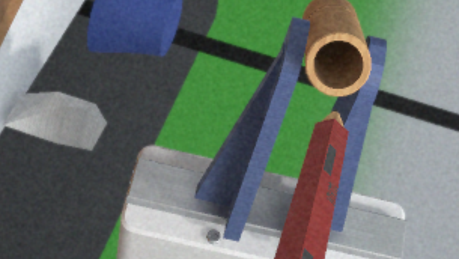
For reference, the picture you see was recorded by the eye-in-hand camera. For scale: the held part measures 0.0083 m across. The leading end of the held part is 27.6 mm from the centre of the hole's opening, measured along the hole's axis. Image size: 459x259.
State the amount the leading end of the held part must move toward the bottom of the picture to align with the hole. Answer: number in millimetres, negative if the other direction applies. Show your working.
Leading end at (336, 110), hole at (338, 64)
Gap along the axis ≈ 27.6 mm
Pushed straight in, it lands at (330, 79)
Its miss has a component of 14.7 px toward the bottom of the picture
Scale that way ≈ 3.84 px/mm
Offset = 14.7 / 3.84 = 3.8 mm
So: -3.8
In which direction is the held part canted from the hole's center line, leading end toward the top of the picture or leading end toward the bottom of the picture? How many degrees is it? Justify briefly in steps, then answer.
Leading end at (336, 110)
50 mm back along its center line: (317, 186)
If it were straight, that would be at (348, 189)
The difference has a component of 3.2 px toward the top of the picture
At about 5.25 px/mm, that's 3.2 / 5.25 = 0.6 mm
Its tail end leans asin(0.6 / 50) = 1° that way, so its leading end points toward the bottom of the picture
So: down, 1°
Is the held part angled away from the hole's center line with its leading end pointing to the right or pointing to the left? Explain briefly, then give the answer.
Leading end at (336, 110)
50 mm back along its center line: (317, 186)
If it were straight, that would be at (348, 189)
The difference has a component of 31.3 px to the left
At about 5.53 px/mm, that's 31.3 / 5.53 = 5.7 mm
Its tail end leans asin(5.7 / 50) = 7° that way, so its leading end points to the right
So: right
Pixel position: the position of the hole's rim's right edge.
(363, 64)
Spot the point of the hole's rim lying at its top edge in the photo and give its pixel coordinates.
(338, 40)
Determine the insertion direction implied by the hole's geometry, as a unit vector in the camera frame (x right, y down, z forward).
[-0.02, -0.19, 0.98]
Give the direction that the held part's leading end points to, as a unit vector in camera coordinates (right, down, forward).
[0.09, -0.18, 0.98]
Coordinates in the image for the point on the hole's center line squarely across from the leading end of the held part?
(344, 94)
